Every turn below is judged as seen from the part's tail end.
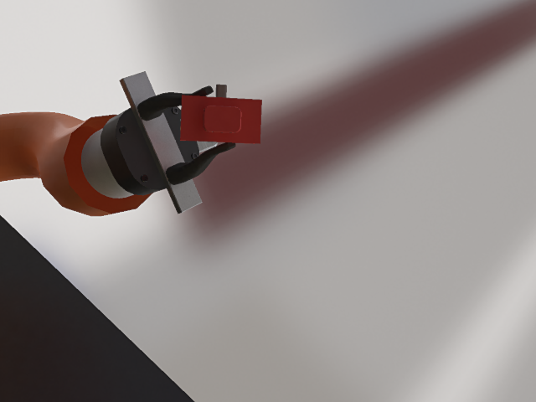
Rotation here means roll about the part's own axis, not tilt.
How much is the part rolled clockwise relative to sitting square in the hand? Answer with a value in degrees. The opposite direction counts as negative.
-25.2

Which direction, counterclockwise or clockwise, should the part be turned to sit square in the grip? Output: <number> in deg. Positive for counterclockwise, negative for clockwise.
-25.2
